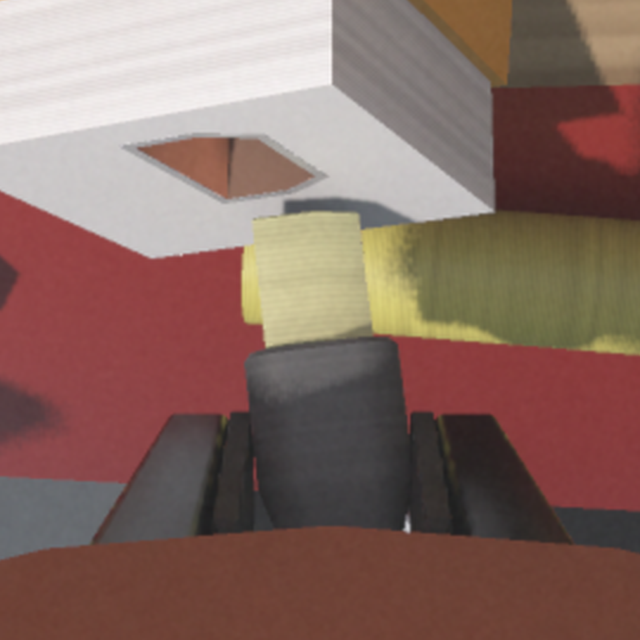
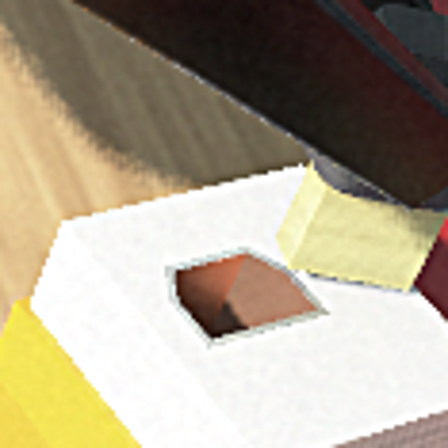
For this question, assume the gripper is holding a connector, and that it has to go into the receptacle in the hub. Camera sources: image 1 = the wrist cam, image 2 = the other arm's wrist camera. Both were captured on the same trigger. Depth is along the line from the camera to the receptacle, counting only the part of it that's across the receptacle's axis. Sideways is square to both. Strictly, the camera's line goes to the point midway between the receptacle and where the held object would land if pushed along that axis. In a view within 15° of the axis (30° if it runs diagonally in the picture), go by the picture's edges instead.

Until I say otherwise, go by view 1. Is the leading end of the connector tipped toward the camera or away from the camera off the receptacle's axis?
Toward
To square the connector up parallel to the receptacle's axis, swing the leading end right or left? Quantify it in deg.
Right, 7°
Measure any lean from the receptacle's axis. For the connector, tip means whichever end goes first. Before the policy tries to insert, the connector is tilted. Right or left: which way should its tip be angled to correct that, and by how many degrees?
Right, 7 degrees
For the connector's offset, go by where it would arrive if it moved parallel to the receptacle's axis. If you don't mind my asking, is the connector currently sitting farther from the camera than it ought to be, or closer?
farther
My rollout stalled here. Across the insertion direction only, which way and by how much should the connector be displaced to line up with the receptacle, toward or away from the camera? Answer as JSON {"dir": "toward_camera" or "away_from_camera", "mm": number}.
{"dir": "toward_camera", "mm": 12}
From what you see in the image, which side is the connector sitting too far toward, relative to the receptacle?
The right
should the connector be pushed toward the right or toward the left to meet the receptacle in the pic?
toward the left
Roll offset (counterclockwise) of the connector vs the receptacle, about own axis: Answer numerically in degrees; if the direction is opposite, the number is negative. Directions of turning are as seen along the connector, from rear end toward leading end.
-26
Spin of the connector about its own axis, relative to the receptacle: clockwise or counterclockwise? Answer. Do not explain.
Clockwise
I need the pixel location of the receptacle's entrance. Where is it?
(234, 166)
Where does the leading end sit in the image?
(306, 230)
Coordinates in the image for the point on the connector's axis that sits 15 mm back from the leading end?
(324, 389)
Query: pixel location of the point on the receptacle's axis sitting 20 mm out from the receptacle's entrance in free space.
(230, 396)
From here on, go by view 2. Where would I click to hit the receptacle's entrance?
(237, 293)
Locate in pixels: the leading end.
(336, 255)
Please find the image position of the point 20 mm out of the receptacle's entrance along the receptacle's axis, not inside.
(301, 157)
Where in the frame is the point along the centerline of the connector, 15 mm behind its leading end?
(389, 147)
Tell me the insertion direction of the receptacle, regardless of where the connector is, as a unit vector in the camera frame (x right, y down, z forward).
[-0.27, 0.74, 0.62]
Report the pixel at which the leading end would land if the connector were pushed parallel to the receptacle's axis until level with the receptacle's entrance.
(330, 268)
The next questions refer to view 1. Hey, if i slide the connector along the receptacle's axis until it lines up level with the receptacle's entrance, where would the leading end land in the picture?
(306, 209)
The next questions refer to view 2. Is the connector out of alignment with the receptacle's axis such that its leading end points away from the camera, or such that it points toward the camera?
Toward
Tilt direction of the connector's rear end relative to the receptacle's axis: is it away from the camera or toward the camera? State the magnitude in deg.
Away, 8°
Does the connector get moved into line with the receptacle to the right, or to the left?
left
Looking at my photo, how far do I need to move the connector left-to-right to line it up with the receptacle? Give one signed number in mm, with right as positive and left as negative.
-8 mm
